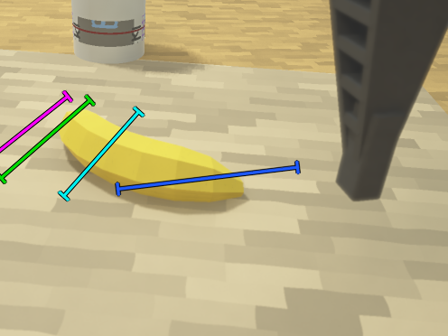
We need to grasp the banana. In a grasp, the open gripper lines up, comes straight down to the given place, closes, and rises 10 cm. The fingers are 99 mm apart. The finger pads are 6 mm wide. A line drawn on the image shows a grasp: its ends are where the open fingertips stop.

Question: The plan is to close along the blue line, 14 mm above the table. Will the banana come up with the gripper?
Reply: No
